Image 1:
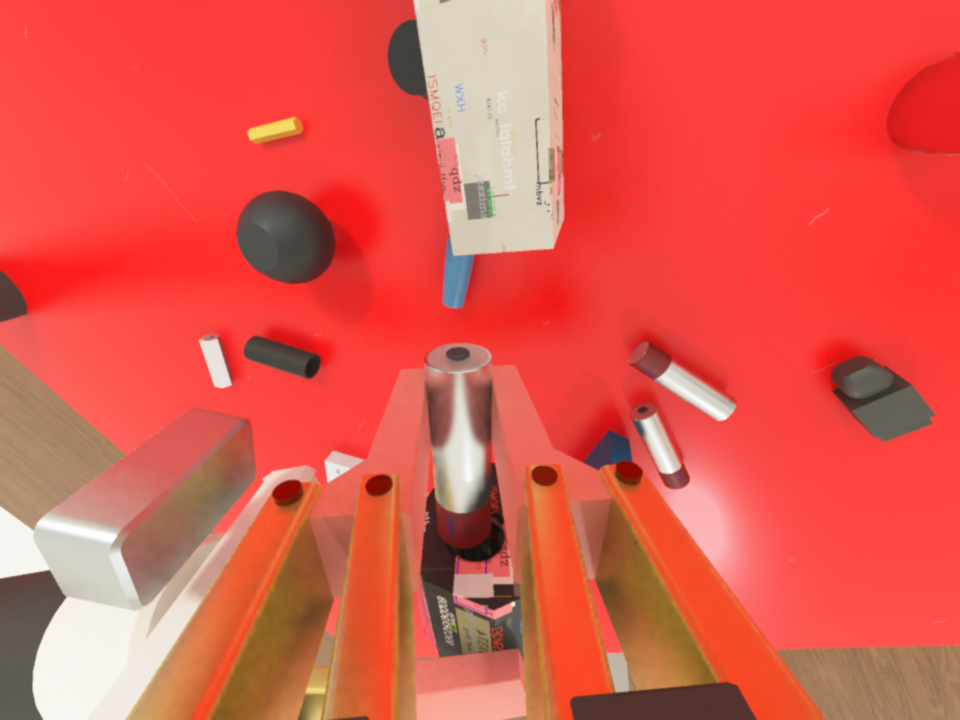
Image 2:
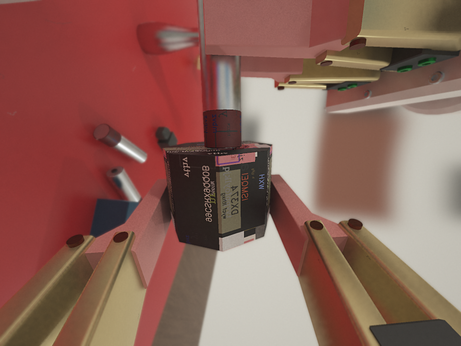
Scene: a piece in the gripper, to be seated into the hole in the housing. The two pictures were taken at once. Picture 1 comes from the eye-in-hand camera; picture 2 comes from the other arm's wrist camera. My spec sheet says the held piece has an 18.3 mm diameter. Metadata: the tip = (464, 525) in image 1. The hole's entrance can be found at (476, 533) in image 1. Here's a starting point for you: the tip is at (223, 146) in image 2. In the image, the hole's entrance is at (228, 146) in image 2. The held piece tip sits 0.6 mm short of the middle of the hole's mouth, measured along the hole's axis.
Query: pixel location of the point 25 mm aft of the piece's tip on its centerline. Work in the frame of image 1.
(462, 470)

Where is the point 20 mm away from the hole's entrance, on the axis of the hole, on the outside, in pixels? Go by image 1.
(472, 489)

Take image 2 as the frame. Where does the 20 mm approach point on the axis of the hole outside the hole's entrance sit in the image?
(227, 105)

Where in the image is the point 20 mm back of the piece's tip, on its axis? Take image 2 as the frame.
(221, 103)

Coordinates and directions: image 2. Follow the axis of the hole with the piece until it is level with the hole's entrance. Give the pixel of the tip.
(223, 148)

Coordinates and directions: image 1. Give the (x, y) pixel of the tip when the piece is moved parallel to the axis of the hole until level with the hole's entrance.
(464, 526)

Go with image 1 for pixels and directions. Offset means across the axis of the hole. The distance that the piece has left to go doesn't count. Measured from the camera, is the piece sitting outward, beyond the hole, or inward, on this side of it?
Outward

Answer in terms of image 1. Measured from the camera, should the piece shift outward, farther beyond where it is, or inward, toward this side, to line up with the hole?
Inward

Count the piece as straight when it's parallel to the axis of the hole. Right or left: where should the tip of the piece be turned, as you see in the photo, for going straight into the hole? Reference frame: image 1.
right

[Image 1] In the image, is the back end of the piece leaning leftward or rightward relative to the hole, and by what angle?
Rightward, 3.4°
